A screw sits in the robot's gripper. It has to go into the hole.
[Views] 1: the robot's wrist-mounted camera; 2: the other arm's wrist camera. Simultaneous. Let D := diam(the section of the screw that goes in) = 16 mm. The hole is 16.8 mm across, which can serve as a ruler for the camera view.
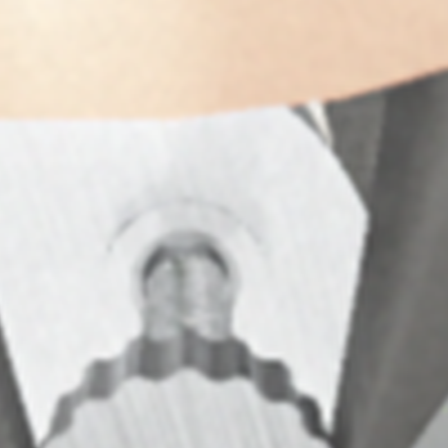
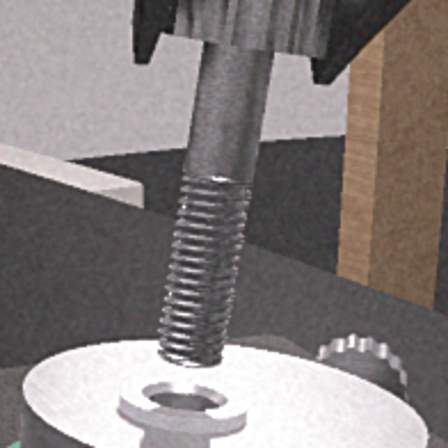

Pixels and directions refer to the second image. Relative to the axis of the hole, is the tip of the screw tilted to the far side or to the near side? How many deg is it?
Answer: far side, 1°

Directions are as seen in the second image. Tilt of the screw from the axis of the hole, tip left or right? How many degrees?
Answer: left, 2°

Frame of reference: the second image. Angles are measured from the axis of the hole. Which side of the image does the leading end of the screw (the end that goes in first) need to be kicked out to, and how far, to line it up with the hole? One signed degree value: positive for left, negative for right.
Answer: -2°

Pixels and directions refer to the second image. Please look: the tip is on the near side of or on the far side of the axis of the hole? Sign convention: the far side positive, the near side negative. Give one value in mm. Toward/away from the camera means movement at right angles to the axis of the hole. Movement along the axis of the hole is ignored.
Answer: -0.9

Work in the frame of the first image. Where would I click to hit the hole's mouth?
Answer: (185, 284)

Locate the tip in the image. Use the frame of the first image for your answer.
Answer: (187, 296)

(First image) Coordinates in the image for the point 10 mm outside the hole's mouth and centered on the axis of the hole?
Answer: (186, 302)

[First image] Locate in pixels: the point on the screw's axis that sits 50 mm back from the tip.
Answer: (186, 401)

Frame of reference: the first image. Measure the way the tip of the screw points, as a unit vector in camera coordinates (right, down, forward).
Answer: [0.04, -0.44, 0.90]

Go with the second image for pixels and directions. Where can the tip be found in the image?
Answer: (189, 358)

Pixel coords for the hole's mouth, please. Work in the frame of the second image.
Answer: (184, 395)

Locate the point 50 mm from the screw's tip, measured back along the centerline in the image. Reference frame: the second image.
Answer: (223, 145)

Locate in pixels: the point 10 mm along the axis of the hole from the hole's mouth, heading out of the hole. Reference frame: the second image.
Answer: (189, 355)

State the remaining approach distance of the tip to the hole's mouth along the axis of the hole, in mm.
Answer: 9.4 mm

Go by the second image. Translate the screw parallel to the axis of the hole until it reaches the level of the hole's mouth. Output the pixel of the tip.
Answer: (184, 396)

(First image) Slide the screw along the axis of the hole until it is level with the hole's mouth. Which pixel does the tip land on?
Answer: (186, 280)

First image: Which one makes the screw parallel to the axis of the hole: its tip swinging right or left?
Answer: left

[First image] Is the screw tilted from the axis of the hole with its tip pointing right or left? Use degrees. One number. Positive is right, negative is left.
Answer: 2

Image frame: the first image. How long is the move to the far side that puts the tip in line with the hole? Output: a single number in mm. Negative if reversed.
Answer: 0.8

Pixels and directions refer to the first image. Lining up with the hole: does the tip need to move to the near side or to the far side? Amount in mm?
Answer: far side, 0.8 mm
